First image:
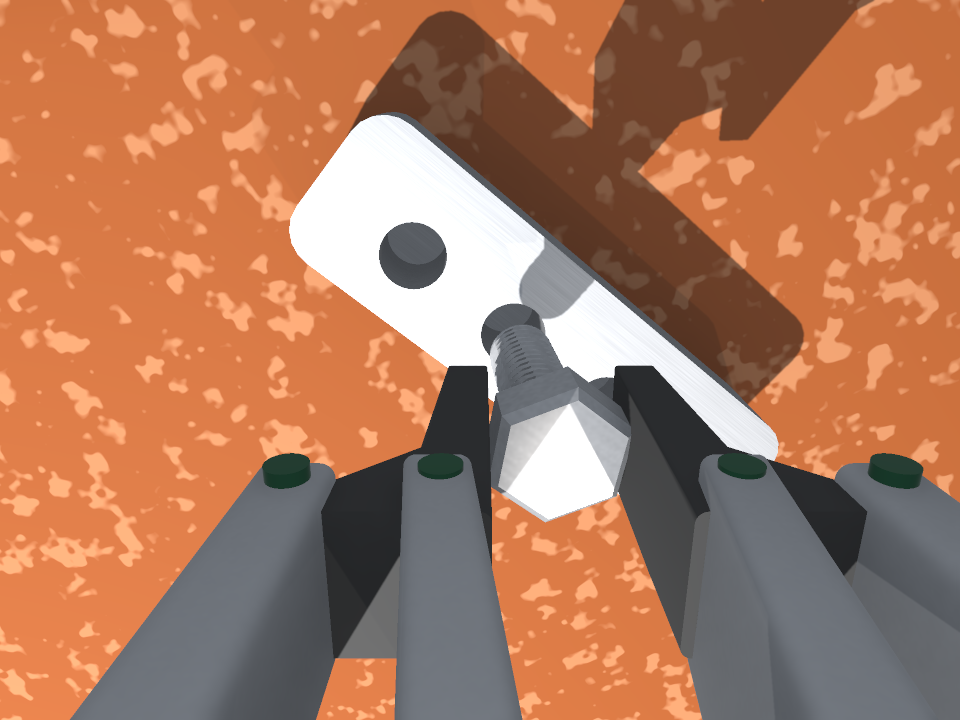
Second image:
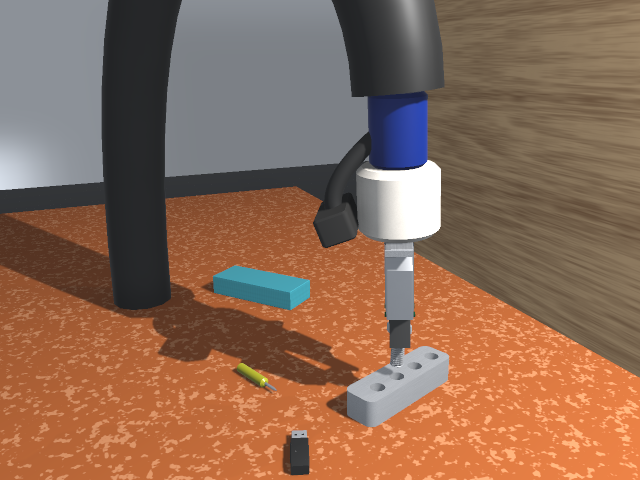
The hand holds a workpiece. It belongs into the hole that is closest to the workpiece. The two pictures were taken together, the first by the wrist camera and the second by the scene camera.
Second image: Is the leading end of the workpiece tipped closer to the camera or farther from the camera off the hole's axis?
Closer

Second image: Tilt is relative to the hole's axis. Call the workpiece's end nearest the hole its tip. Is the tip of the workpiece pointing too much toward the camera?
Yes

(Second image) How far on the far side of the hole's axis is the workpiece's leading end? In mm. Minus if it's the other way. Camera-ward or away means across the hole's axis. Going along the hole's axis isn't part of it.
0

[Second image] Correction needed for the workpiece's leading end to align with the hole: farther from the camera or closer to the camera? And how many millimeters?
0 mm

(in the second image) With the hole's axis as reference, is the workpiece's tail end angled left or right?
Right

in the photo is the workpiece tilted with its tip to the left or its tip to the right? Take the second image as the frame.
left
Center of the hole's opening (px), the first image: (513, 334)
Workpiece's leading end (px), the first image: (520, 352)
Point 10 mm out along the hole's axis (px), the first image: (518, 351)
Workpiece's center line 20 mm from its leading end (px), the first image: (539, 400)
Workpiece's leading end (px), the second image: (396, 364)
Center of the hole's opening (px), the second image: (396, 376)
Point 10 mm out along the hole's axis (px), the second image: (396, 365)
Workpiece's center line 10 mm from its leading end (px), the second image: (397, 353)
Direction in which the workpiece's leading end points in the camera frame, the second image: [-0.04, 0.97, 0.24]
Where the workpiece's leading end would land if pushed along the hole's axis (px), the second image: (396, 375)
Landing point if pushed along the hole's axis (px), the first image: (514, 333)
